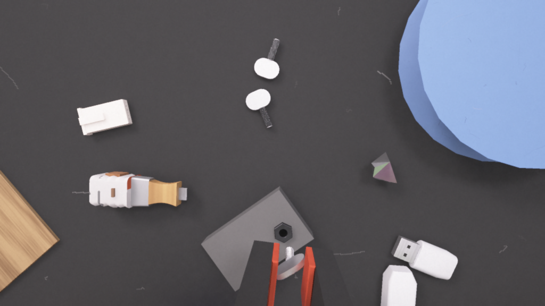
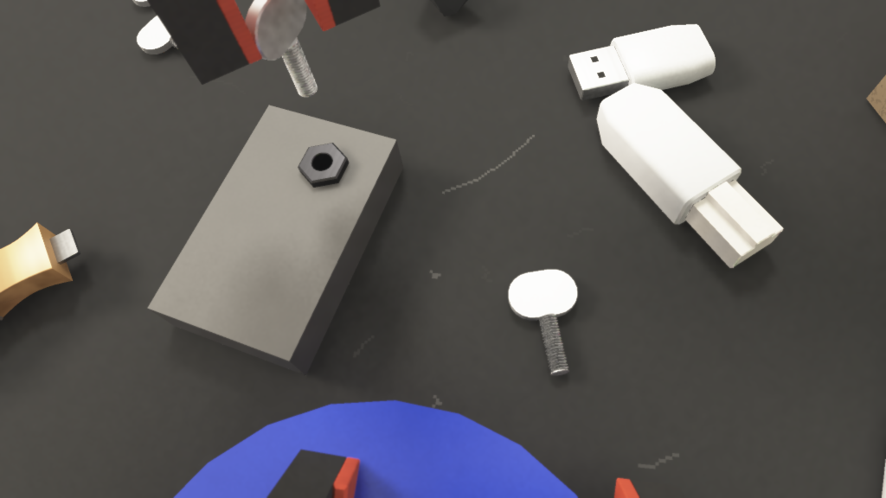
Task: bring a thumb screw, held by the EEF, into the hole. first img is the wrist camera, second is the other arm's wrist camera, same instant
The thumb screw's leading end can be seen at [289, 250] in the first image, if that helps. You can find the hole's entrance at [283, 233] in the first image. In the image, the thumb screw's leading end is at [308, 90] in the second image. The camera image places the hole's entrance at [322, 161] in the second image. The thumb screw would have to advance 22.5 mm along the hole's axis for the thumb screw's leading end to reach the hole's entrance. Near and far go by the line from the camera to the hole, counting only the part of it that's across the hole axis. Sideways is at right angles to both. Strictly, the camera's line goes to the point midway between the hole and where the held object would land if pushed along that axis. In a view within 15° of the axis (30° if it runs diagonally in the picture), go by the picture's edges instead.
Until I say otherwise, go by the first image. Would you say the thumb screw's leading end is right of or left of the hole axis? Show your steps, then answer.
Tip at [289, 250], hole at [283, 233]
Gap along the axis ≈ 22.5 mm
Pushed straight in, it lands at [289, 233]
Its miss has a component of 6.0 px right
Scale that way ≈ 1.77 px/mm
Offset = 6.0 / 1.77 = 3.4 mm
Answer: right

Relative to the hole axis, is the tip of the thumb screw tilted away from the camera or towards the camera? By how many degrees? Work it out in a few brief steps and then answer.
Tip at [289, 250]
20 mm back along its center line: [290, 269]
If it were straight, that would be at [290, 271]
The difference has a component of 2.2 px towards the camera
At about 2.38 px/mm, that's 2.2 / 2.38 = 0.9 mm
Its tail end leans asin(0.9 / 20) = 3° that way, so its tip points away from the camera
Answer: 3° away
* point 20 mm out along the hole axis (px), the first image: [282, 247]
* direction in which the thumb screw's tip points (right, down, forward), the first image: [0.05, -0.01, 1.00]
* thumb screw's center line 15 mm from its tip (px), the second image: [282, 31]
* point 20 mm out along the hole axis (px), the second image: [296, 106]
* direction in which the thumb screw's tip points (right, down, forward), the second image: [0.10, 0.46, 0.88]
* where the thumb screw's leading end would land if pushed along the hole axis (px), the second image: [335, 154]

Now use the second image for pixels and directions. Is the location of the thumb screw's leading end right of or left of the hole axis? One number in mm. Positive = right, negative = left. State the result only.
3.4

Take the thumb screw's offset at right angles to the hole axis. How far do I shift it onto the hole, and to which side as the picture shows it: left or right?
3.4 mm to the left
